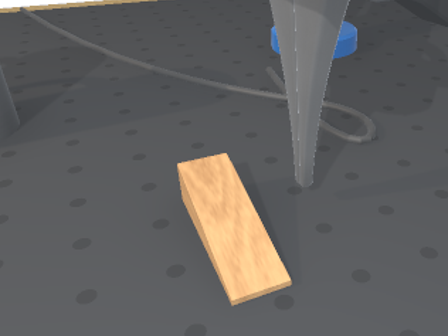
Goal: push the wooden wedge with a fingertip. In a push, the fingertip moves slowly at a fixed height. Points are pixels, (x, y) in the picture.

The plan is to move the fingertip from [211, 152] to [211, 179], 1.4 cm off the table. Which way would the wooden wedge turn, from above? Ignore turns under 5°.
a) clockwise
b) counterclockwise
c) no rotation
c
